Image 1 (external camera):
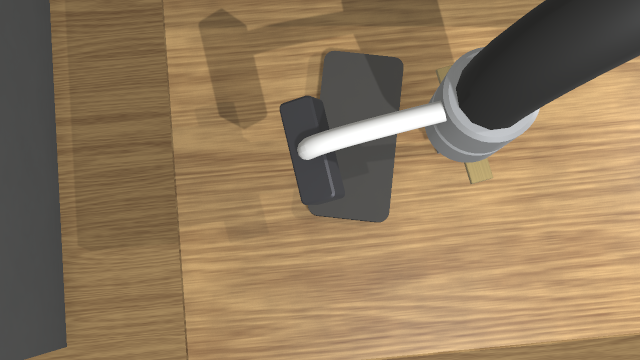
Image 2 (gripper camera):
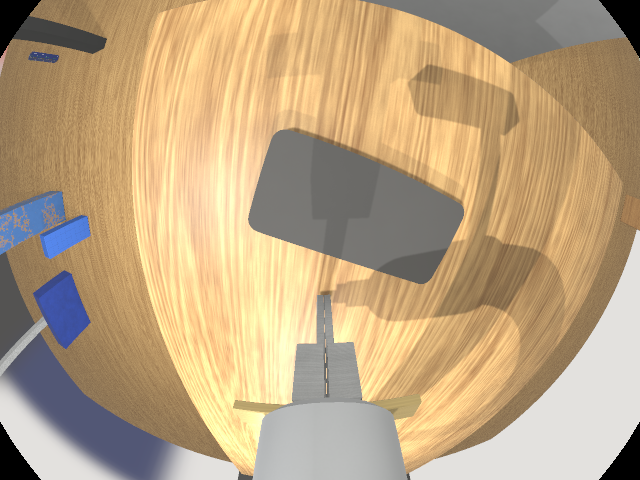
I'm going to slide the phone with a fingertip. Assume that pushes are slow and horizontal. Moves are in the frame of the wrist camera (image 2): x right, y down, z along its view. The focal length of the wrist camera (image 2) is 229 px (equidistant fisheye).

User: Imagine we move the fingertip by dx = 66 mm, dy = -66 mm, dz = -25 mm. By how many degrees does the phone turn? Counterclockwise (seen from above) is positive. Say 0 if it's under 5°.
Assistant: 35
